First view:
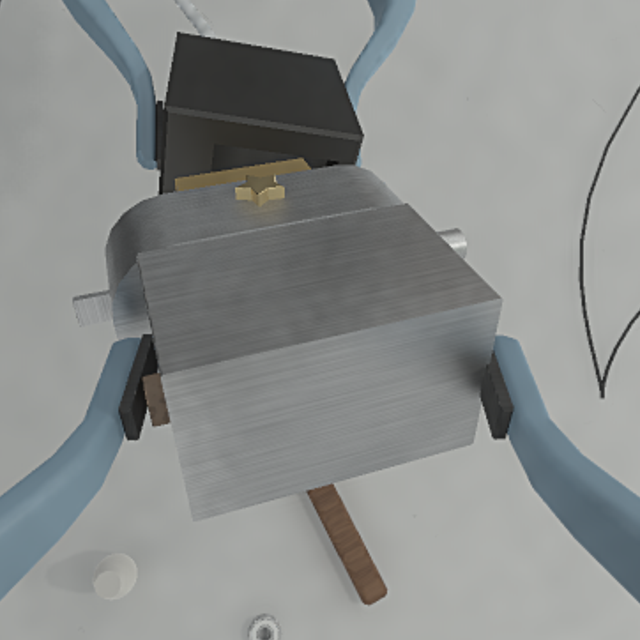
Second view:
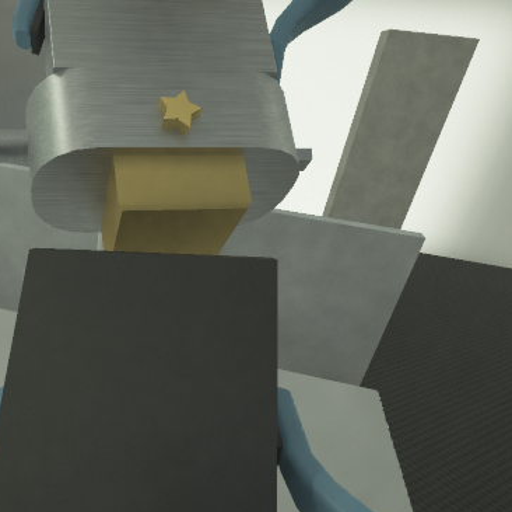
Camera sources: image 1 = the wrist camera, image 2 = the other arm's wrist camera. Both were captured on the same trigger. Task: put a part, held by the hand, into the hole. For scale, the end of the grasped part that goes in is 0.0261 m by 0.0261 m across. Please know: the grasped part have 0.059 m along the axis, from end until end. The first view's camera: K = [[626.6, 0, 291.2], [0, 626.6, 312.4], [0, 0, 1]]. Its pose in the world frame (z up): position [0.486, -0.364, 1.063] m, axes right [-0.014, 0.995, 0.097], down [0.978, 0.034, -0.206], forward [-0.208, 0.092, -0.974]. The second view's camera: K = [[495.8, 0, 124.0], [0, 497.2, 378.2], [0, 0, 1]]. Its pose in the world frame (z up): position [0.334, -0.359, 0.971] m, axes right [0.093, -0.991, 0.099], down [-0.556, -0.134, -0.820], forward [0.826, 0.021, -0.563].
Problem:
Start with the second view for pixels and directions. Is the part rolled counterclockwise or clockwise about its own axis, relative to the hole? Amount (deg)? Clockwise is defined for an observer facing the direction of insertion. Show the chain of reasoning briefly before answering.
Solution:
Across its tip, its midline runs from (114, 244) to (227, 240)
Matched to the hole, that would run from (114, 250) to (229, 234)
So it's rolled about 13° counterclockwise
So: 13 degrees counterclockwise
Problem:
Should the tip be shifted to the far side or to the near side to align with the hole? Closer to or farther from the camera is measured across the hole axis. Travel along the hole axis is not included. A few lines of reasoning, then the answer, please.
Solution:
The second view: tip at (171, 242), hole at (137, 303)
The first view: tip at (243, 222), hole at (267, 207)
Let g be the gap along the axis, d the offset away from the second view's camera, and s the offset to the right in the second view
s ≈ 6.1 mm
In the second view it looks 13.5 mm out along the axis: 0.89 g - 0.45 d + 0.01 s = 13.5
In the first view it looks 2.7 mm out along the axis: 0.52 g + 0.84 d - 0.15 s = 2.7
Solving: g = 13.2 mm, d = -3.8 mm
So: far side
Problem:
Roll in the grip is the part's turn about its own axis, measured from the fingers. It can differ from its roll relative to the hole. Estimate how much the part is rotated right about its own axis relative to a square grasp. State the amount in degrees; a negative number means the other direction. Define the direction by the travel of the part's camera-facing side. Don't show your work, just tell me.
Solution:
1
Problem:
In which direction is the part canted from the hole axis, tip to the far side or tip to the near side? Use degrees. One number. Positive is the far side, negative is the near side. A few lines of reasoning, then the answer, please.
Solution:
Tip at (171, 242)
50 mm back along its center line: (145, 50)
If it were straight, that would be at (186, 67)
The difference has a component of 18.2 px to the near side
At about 3.85 px/mm, that's 18.2 / 3.85 = 4.7 mm
Its rear end leans asin(4.7 / 50) = 5° that way, so its tip points to the far side
So: 5
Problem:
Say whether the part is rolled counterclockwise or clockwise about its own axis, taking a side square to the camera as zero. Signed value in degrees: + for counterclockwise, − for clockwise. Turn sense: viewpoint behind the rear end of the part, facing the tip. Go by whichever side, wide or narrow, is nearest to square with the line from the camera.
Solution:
17
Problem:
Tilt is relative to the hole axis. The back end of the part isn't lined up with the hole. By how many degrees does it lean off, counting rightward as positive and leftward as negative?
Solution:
-12°
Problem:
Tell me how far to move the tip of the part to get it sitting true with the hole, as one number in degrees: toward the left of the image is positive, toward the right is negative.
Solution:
12°
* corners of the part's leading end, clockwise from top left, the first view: (177, 178), (297, 159), (301, 261), (194, 282)
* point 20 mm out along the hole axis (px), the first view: (272, 257)
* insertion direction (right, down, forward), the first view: [-0.08, -0.65, 0.75]
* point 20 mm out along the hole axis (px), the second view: (145, 223)
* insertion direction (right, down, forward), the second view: [-0.10, 0.94, -0.31]
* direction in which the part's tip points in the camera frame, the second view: [0.11, 0.97, -0.22]
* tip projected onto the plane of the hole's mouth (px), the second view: (167, 297)
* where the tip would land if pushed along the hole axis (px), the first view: (242, 191)
